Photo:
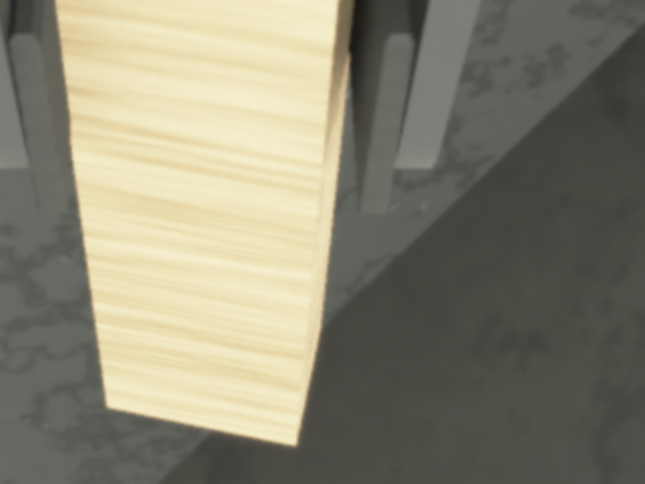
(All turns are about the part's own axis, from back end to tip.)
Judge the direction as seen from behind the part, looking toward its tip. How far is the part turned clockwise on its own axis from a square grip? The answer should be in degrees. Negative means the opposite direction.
13

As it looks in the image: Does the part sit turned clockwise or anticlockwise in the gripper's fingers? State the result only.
clockwise
